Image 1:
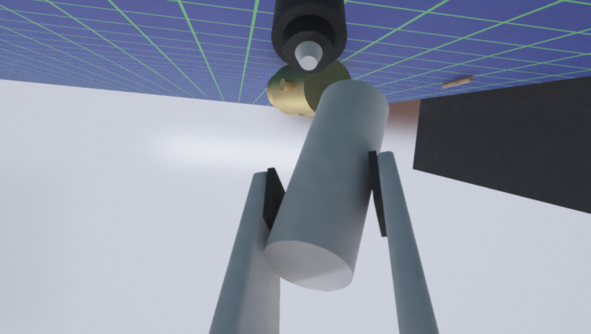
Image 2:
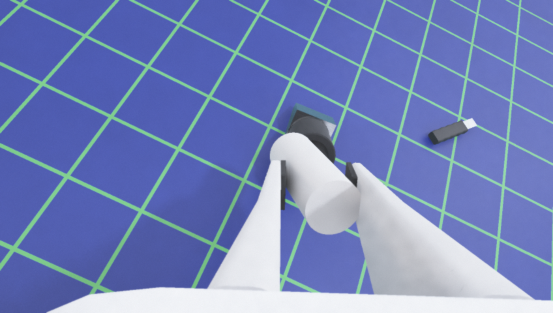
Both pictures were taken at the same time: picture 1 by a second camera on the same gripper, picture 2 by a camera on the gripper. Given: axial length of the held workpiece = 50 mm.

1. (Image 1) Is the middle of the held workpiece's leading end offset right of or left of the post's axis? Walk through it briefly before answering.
Leading end at [354, 106], post at [308, 63]
Gap along the axis ≈ 11.7 mm
Pushed straight on, it lands at [351, 81]
Its miss has a component of 42.4 px right
Scale that way ≈ 3.52 px/mm
Offset = 42.4 / 3.52 = 12.0 mm
So: Right
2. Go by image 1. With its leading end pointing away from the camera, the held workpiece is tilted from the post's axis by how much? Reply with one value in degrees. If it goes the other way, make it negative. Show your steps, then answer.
If it were straight, the held workpiece would be seen about 39° from end-on
It's seen about 41° from end-on
Its back end leans 41 - 39 = 2° away from the camera, so its leading end points toward the camera
So: -2
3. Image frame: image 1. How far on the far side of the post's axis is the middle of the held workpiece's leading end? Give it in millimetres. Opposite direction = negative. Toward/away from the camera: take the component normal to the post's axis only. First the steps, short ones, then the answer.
Image 1: leading end at [354, 106], post at [308, 63]
Image 2: leading end at [291, 154], post at [313, 165]
Let g be the gap along the axis, d the offset away from image 1's camera, and s the offset to the right in image 1
s ≈ 12.0 mm
In image 1 it looks 11.4 mm out along the axis: 0.55 g + 0.83 d - 0.07 s = 11.4
In image 2 it looks -6.4 mm out along the axis: 0.35 g - 0.86 d - 0.38 s = -6.4
Solving: g = 11.8 mm, d = 6.9 mm
So: 6.9
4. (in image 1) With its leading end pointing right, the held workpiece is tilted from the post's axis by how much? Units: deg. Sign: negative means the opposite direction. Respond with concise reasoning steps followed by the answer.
Leading end at [354, 106]
50 mm back along its center line: [307, 265]
If it were straight, that would be at [369, 268]
The difference has a component of 61.8 px left
At about 5.05 px/mm, that's 61.8 / 5.05 = 12.2 mm
Its back end leans asin(12.2 / 50) = 14° that way, so its leading end points right
So: 14
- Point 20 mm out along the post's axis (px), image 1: [307, 108]
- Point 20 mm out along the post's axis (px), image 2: [317, 182]
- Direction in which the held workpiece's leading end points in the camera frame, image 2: [-0.23, -0.35, 0.91]
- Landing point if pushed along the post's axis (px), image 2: [291, 145]
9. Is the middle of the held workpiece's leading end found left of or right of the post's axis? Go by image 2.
Left
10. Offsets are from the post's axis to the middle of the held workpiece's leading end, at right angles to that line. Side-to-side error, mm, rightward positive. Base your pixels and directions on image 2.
-9.0 mm
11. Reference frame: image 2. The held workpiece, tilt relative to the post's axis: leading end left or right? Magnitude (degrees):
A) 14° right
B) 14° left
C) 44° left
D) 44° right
B
